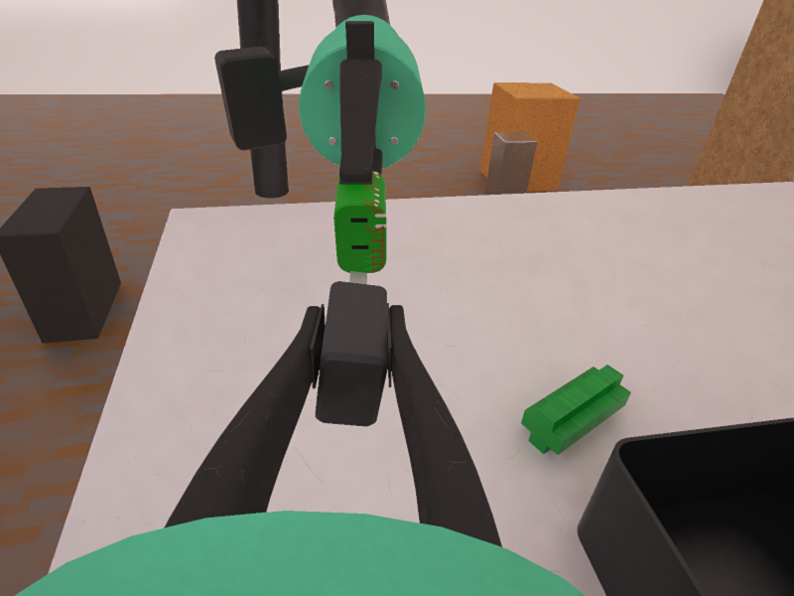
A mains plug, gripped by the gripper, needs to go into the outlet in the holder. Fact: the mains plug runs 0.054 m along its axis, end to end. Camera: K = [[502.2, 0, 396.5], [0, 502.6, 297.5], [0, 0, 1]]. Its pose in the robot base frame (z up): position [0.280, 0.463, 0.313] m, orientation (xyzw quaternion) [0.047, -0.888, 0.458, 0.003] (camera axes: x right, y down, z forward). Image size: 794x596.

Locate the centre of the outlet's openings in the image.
[359, 233]
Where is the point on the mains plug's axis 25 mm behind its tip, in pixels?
[354, 330]
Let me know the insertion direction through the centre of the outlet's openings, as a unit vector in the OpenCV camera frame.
[-0.03, -0.65, 0.76]
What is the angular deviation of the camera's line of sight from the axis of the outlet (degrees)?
33
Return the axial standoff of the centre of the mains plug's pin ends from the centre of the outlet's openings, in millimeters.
21.7
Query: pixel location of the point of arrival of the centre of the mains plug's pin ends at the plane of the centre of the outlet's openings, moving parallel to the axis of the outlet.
[358, 253]
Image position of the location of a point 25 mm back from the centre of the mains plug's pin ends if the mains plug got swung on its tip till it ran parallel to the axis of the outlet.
[354, 333]
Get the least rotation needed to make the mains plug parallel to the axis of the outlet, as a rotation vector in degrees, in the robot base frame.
[-4, 0, 0]
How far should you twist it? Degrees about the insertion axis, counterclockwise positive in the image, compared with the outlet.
+9
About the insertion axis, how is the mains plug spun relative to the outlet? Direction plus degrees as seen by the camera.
CW 9°
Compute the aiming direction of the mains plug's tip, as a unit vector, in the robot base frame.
[0.11, -0.99, 0.02]
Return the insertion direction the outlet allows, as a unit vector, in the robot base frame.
[0.12, -0.99, 0.08]
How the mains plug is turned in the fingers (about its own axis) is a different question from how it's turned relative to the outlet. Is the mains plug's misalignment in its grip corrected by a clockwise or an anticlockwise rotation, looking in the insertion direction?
Anticlockwise
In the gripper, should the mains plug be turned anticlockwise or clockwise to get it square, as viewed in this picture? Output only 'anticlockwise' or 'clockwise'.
anticlockwise
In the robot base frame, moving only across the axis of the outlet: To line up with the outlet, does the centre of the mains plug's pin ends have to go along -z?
no
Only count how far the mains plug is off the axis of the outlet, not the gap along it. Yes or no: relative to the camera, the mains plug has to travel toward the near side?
Yes
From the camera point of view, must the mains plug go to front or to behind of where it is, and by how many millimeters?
To front, 9.6 mm
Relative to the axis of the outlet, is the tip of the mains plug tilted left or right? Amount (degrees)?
1 degree right
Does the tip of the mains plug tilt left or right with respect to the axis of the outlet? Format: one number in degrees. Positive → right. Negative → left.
+1
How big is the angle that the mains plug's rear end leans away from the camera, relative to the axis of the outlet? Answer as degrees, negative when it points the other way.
-4
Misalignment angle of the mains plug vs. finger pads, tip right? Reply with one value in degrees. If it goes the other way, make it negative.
0
